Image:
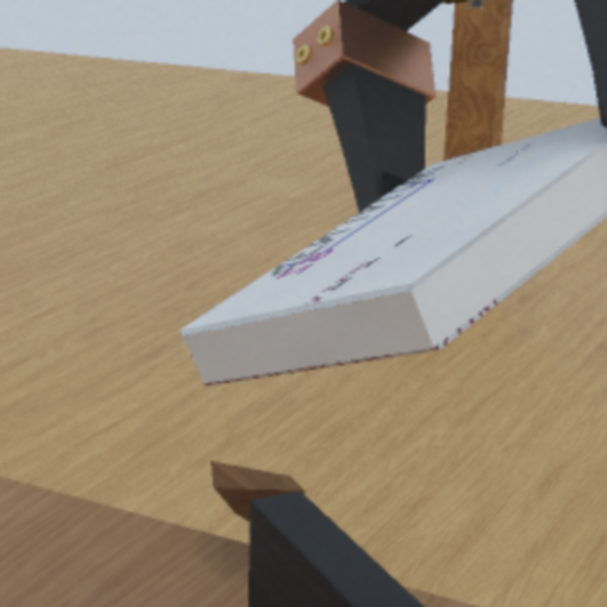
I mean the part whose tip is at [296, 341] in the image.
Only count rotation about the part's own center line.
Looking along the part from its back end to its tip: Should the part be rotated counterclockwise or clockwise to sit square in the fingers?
Clockwise

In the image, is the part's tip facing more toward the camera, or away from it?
Toward

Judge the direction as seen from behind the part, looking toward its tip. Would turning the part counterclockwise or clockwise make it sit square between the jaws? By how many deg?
15 degrees clockwise
